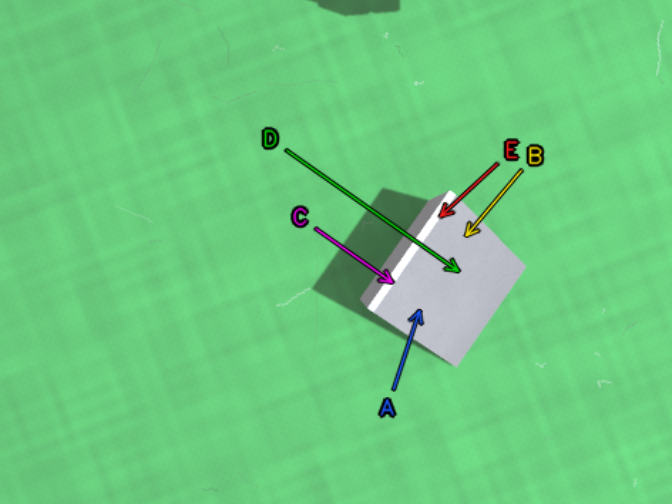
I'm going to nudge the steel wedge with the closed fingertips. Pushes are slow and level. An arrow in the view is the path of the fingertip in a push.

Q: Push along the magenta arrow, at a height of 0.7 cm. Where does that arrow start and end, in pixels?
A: From [316, 228] to [391, 282]

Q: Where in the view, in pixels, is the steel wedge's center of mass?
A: [435, 274]

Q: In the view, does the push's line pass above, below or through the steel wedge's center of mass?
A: Below it

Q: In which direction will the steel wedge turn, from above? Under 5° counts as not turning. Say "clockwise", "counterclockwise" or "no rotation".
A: counterclockwise
